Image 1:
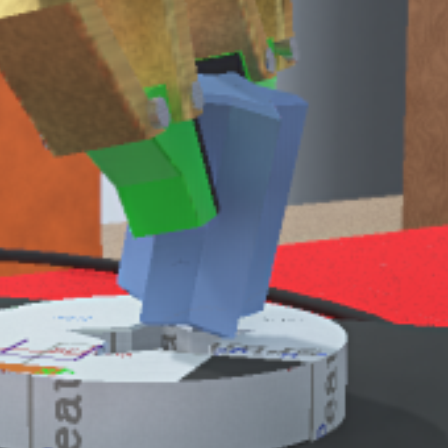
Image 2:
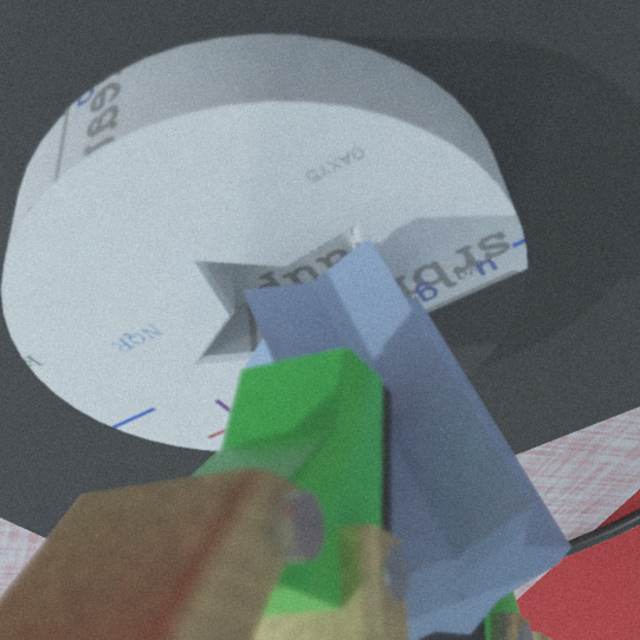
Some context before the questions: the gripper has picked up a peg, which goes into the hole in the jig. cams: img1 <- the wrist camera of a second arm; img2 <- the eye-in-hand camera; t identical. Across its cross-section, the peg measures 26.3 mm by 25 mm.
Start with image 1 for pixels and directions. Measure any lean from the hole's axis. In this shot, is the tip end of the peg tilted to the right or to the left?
It's tilted to the left.

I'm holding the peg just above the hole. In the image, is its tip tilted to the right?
No
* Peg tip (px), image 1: (188, 312)
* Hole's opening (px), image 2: (302, 314)

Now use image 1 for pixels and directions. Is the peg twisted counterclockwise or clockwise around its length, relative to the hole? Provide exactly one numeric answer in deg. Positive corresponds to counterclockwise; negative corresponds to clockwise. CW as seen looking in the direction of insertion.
-0.8

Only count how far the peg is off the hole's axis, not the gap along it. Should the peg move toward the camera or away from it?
toward

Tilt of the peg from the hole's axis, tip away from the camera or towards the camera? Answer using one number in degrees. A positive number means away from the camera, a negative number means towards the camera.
10.2

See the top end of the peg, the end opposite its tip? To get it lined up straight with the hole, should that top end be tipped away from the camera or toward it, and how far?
Away from the camera, 10.2 degrees.
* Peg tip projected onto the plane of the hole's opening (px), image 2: (317, 290)
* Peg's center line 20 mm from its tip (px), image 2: (381, 434)
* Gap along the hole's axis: 4 mm
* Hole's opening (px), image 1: (160, 336)

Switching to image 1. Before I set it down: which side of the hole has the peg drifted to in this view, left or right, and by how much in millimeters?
Right, 5 millimeters

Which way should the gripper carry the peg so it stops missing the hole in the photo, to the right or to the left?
It should carry it to the left.
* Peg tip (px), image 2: (320, 313)
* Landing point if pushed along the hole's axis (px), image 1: (188, 334)
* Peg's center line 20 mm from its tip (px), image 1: (209, 204)
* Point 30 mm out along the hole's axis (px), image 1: (160, 163)
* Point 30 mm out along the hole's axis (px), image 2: (326, 515)

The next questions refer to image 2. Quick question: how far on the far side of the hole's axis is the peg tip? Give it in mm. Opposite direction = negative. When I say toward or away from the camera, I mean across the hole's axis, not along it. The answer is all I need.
-4

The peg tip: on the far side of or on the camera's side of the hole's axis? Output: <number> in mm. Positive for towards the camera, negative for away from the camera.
4
